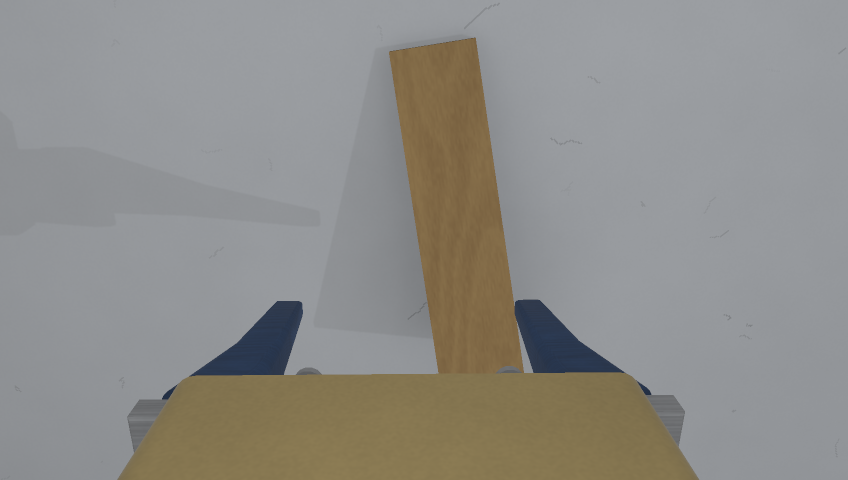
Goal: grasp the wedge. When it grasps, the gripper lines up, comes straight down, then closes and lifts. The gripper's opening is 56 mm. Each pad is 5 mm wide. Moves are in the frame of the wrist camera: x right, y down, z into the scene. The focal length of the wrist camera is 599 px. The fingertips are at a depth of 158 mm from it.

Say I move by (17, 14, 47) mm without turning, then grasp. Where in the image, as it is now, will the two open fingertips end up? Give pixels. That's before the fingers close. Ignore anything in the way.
(380, 334) and (543, 333)

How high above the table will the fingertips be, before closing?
6 mm

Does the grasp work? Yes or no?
Yes

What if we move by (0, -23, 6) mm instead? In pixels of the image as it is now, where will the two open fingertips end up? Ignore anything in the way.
(306, 222) and (511, 221)

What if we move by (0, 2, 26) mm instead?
(319, 304) and (501, 303)

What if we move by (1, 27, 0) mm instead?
(305, 412) and (517, 410)

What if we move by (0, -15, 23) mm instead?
(318, 250) and (503, 249)
